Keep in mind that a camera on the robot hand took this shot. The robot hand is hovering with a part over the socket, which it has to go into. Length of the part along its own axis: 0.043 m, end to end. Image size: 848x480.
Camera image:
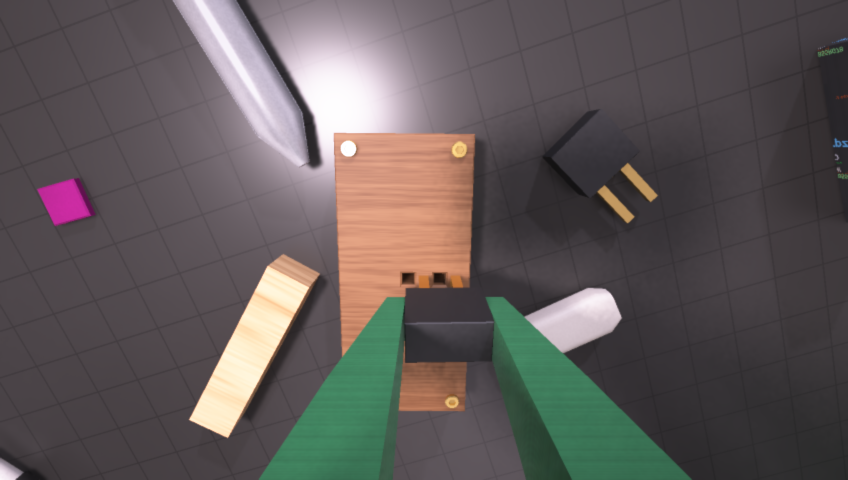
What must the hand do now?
Swing the part's rear end 6° nearer to the camera, pivoting on its tip. Shift the part 5.8 mm to the left. Then push it straight in.
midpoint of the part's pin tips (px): [439, 279]
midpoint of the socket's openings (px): [424, 279]
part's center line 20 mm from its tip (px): [443, 304]
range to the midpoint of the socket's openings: 15.7 cm
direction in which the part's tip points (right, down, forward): [-0.03, -0.32, 0.95]
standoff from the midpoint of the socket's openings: 0.6 mm
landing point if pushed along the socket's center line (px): [439, 279]
